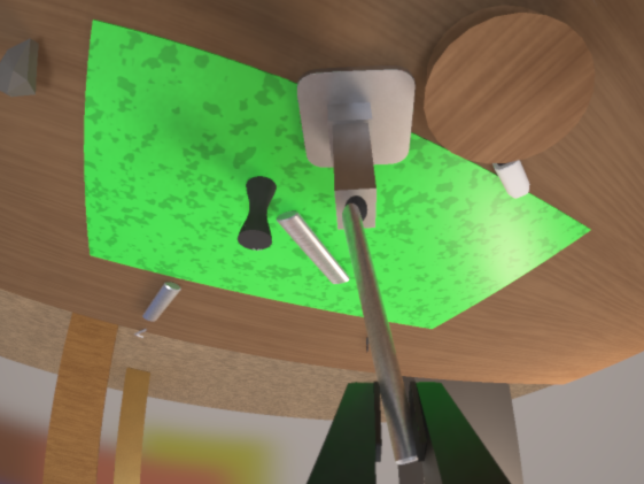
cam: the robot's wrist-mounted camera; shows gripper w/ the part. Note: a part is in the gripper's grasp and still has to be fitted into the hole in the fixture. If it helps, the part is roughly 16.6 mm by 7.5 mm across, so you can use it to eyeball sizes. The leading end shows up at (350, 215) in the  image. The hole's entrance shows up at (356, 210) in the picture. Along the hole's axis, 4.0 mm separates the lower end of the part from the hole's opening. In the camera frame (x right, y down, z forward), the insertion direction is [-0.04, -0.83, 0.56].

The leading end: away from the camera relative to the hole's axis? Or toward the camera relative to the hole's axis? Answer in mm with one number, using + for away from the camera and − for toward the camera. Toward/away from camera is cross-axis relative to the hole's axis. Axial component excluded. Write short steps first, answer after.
Leading end at (350, 215), hole at (356, 210)
Gap along the axis ≈ 4.0 mm
Pushed straight in, it lands at (350, 207)
Its miss has a component of 2.8 px toward the camera
Scale that way ≈ 1.55 px/mm
Offset = 2.8 / 1.55 = 1.8 mm
So: -1.8
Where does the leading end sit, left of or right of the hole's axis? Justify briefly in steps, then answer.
Leading end at (350, 215), hole at (356, 210)
Gap along the axis ≈ 4.0 mm
Pushed straight in, it lands at (350, 207)
Its miss has a component of 5.6 px left
Scale that way ≈ 2.46 px/mm
Offset = 5.6 / 2.46 = 2.3 mm
So: Left
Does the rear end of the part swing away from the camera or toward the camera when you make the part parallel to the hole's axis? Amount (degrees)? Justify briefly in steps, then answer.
Leading end at (350, 215)
50 mm back along its center line: (378, 330)
If it were straight, that would be at (357, 334)
The difference has a component of 1.6 px toward the camera
At about 1.07 px/mm, that's 1.6 / 1.07 = 1.5 mm
Its rear end leans asin(1.5 / 50) = 2° that way, so its leading end points away from the camera
So: Away, 2 degrees
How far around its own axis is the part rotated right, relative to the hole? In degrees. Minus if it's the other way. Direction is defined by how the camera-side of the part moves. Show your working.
Across its leading end, its midline runs from (343, 216) to (357, 214)
Matched to the hole, that would run from (343, 216) to (357, 214)
So it's rolled about 0°
So: 0
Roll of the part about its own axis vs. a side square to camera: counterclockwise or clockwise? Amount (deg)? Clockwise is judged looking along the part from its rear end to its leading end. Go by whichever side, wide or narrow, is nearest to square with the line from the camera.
Clockwise, 7 degrees
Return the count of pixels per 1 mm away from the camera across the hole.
1.5
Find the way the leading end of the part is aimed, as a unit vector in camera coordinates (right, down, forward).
[-0.17, -0.79, 0.59]
